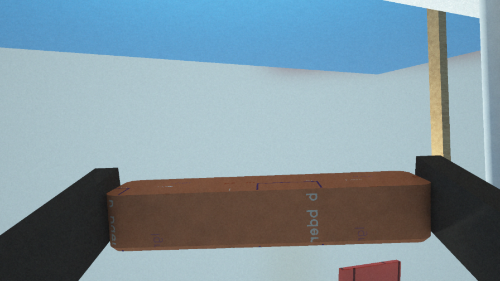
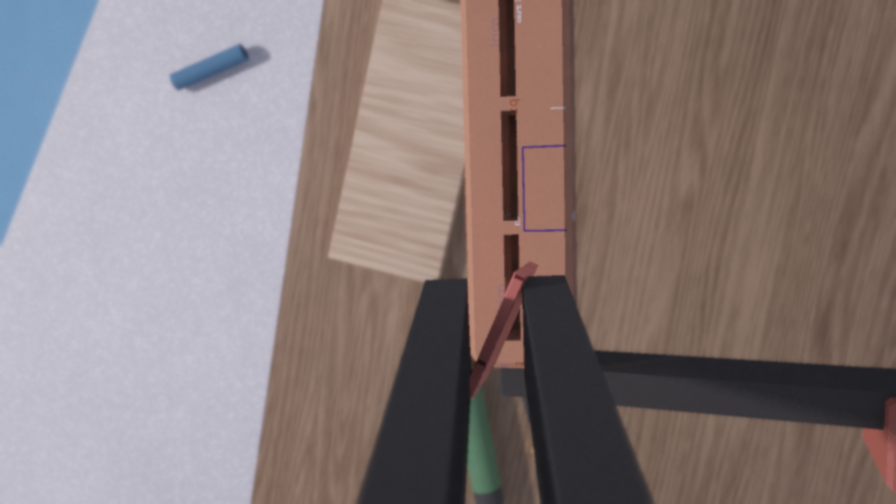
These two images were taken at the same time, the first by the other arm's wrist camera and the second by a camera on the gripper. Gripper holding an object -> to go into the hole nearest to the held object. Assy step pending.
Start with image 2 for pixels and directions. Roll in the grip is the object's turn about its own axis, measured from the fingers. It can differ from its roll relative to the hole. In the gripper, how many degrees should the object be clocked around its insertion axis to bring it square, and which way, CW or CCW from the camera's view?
25° CCW
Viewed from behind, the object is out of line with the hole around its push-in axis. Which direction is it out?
Clockwise
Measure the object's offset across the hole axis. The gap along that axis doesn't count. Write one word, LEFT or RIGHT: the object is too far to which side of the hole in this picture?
RIGHT
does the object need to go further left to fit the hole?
yes
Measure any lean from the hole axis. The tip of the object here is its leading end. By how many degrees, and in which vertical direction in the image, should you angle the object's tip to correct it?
3° up
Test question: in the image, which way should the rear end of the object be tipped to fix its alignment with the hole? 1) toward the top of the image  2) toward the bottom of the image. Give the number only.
2
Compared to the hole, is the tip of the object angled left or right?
Left.
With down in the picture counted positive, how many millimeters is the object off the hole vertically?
3.6 mm
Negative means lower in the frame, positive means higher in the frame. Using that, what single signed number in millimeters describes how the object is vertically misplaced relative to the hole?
-3.6 mm
